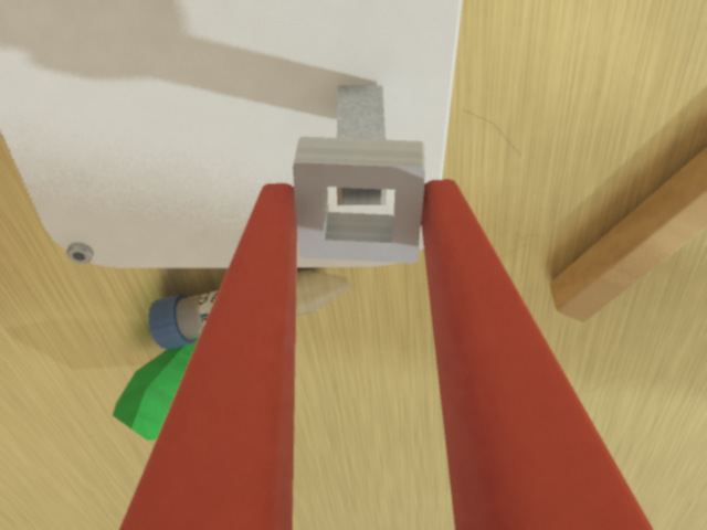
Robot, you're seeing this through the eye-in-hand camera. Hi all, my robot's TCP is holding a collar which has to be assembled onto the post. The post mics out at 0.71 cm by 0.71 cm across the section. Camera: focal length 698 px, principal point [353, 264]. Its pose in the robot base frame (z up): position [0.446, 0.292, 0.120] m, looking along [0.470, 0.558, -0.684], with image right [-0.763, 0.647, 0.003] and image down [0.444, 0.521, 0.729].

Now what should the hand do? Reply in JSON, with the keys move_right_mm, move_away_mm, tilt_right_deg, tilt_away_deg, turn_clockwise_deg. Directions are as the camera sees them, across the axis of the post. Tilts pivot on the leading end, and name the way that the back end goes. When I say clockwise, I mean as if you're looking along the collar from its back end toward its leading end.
{"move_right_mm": 0.1, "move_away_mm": 2.9, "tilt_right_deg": 4, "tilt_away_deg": 2, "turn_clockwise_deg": 0}

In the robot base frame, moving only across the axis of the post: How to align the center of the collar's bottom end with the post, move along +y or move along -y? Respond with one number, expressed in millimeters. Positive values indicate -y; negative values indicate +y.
-2.3

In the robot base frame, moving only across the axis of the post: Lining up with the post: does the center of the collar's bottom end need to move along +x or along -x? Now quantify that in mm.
+x, 1.8 mm

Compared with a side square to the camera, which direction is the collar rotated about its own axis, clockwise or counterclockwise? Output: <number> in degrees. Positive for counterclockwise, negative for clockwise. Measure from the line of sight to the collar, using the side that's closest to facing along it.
+4.1

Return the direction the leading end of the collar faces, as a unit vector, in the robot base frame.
[-0.03, 0.07, -1.00]

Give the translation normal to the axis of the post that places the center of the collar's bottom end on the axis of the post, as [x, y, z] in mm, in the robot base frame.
[1.8, 2.3, 0.0]
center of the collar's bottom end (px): [361, 187]
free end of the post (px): [361, 190]
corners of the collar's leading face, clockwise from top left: [298, 134], [425, 139], [417, 234], [304, 229]
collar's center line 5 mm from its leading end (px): [358, 211]
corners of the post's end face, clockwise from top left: [341, 174], [382, 174], [381, 205], [341, 205]
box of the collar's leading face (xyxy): [298, 134, 425, 234]
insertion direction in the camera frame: [0.00, -0.73, 0.68]
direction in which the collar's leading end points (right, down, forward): [0.07, -0.70, 0.71]
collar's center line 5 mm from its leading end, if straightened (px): [361, 212]
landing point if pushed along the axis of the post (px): [360, 174]
